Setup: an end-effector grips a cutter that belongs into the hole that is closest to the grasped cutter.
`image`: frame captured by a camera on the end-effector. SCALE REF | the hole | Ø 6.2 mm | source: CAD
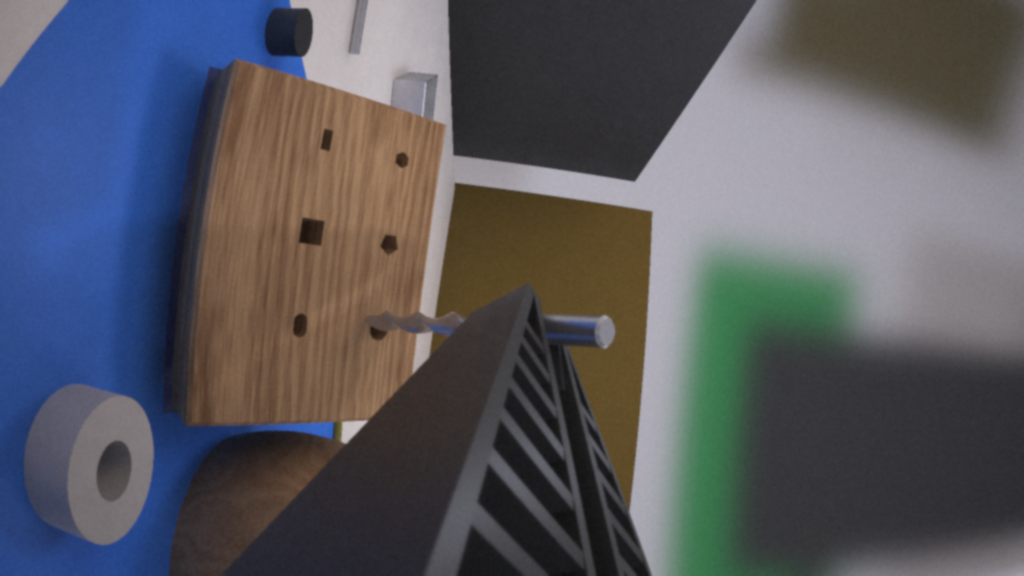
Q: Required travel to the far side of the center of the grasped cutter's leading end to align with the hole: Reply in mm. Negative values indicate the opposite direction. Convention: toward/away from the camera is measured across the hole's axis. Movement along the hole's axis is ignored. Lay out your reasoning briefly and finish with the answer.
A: Leading end at (373, 319), hole at (378, 330)
Gap along the axis ≈ 1.5 mm
Pushed straight in, it lands at (371, 318)
Its miss has a component of 10.4 px to the near side
Scale that way ≈ 2.85 px/mm
Offset = 10.4 / 2.85 = 3.6 mm
Answer: 3.6

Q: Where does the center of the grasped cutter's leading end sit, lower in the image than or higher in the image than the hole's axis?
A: higher

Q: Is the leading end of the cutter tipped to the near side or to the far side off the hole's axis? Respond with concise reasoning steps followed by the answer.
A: Leading end at (373, 319)
50 mm back along its center line: (488, 326)
If it were straight, that would be at (489, 350)
The difference has a component of 6.3 px to the near side
At about 3.25 px/mm, that's 6.3 / 3.25 = 1.9 mm
Its back end leans asin(1.9 / 50) = 2° that way, so its leading end points to the far side
Answer: far side

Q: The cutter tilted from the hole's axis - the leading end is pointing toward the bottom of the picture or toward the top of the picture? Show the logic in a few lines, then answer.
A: Leading end at (373, 319)
50 mm back along its center line: (488, 326)
If it were straight, that would be at (489, 350)
The difference has a component of 22.5 px toward the top of the picture
At about 4.49 px/mm, that's 22.5 / 4.49 = 5.0 mm
Its back end leans asin(5.0 / 50) = 6° that way, so its leading end points toward the bottom of the picture
Answer: down

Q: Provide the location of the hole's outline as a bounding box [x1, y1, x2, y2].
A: [369, 319, 387, 340]

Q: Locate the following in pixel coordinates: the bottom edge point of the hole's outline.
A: (376, 340)

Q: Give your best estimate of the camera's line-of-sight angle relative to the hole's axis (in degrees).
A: 33

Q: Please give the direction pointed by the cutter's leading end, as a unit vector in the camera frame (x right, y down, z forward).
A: [-0.70, 0.01, 0.71]

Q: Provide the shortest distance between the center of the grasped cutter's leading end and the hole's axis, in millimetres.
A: 4.5
